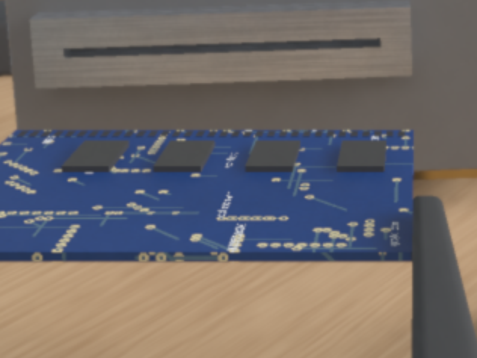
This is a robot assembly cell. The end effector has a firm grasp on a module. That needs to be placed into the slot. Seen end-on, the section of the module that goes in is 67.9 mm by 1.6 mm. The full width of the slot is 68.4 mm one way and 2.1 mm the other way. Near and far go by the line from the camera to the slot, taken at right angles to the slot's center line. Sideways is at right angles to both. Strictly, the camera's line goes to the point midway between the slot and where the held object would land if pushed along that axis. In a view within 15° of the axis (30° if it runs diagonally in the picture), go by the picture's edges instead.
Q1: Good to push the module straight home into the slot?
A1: No. Swing the module's tail end 3 deg right, pivoting on its leading end. Move the module 5.0 mm left and 2.4 mm to the far side. Then slide it straight in.
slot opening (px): (222, 48)
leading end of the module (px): (214, 134)
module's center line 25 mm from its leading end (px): (189, 179)
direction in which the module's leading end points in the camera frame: [0.00, -0.15, 0.99]
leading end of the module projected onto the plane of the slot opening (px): (248, 47)
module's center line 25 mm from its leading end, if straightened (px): (194, 185)
